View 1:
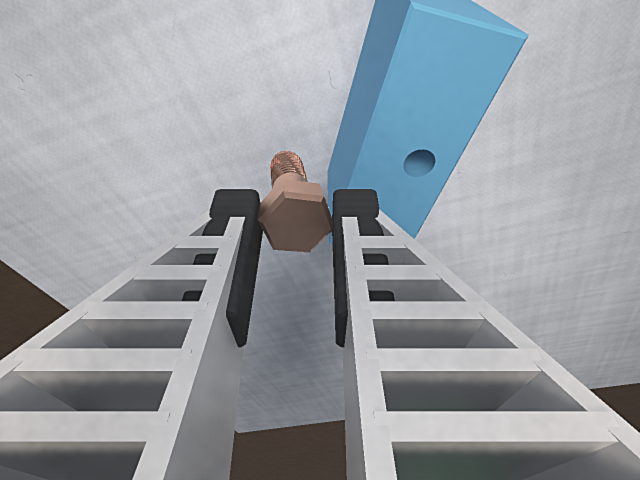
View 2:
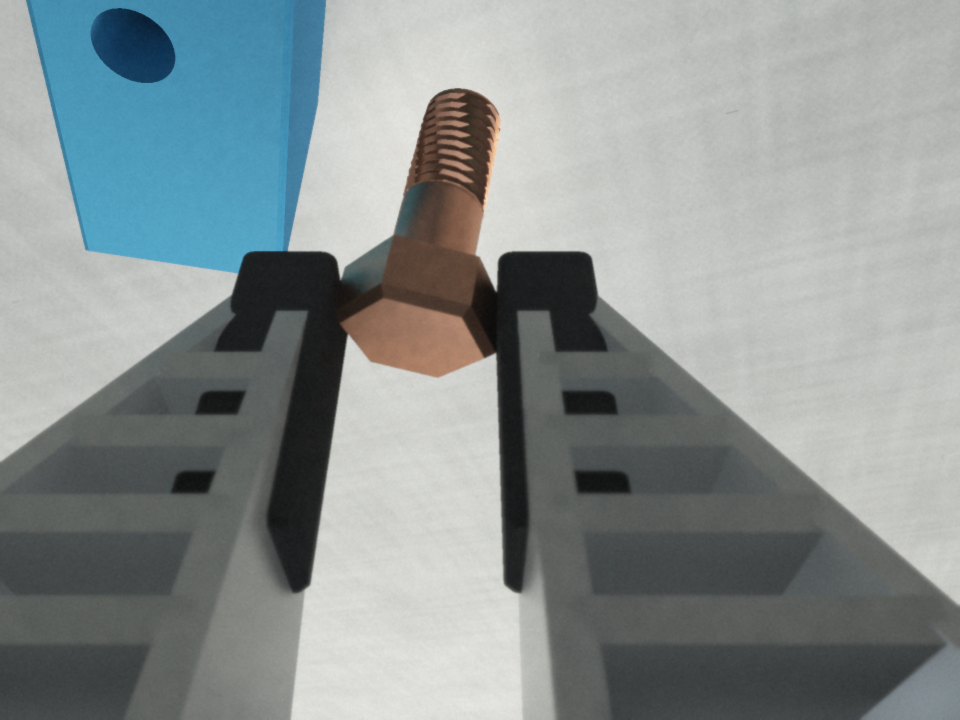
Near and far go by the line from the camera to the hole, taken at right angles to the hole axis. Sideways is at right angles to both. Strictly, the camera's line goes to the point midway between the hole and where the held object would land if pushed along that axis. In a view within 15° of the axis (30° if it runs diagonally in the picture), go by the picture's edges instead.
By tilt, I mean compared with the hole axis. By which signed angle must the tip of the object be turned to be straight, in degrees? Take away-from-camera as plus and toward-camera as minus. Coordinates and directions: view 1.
-6°

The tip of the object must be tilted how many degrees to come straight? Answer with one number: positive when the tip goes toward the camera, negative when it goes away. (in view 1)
+6°

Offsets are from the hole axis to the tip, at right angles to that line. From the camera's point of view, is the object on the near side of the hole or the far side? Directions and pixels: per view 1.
The near side.

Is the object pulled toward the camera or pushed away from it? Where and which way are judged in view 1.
pulled

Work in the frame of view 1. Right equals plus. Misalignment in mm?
-33.0 mm

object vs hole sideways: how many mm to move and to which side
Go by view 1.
33.0 mm, right

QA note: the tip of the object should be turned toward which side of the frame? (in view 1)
Right

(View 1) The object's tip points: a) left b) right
a

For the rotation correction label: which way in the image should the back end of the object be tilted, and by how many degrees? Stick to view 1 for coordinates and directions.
Left, 10°
